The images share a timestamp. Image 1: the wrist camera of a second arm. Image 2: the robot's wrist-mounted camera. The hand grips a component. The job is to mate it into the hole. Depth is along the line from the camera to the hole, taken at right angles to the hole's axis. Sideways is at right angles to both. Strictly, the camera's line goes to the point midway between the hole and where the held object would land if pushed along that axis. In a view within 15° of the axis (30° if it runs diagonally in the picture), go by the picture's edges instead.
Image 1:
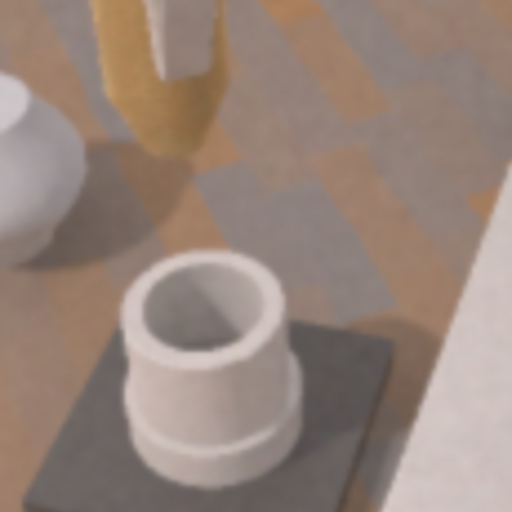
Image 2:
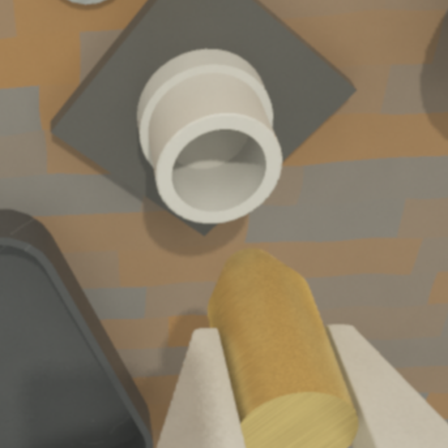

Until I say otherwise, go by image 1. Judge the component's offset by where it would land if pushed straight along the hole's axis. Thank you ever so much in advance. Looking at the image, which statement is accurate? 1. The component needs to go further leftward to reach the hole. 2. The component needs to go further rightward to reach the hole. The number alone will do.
2
